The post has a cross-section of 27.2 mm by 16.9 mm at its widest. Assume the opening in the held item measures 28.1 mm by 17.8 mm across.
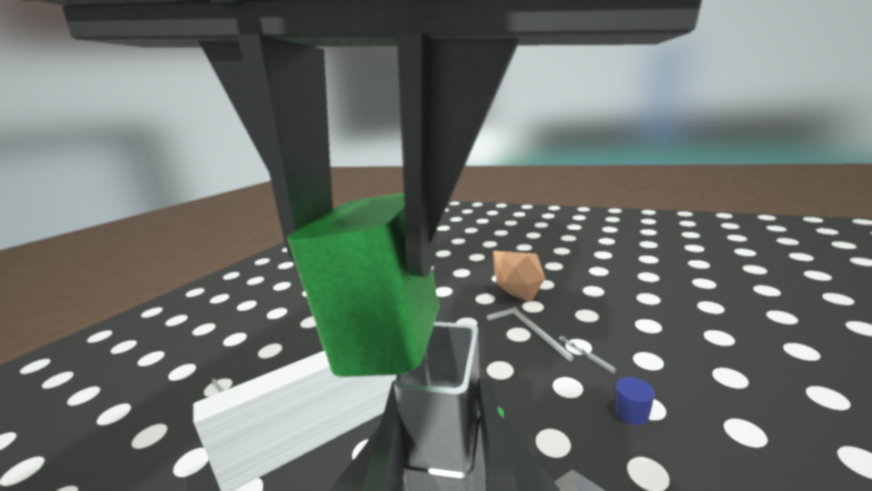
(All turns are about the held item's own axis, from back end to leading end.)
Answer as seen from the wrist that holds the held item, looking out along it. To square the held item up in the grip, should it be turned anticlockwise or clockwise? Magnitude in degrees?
Clockwise, 2 degrees
